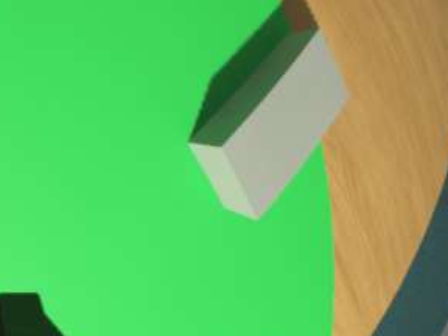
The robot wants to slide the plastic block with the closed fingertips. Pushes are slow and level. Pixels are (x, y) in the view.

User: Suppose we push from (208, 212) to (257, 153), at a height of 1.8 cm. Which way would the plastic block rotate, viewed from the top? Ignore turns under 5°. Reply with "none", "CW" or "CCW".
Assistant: none
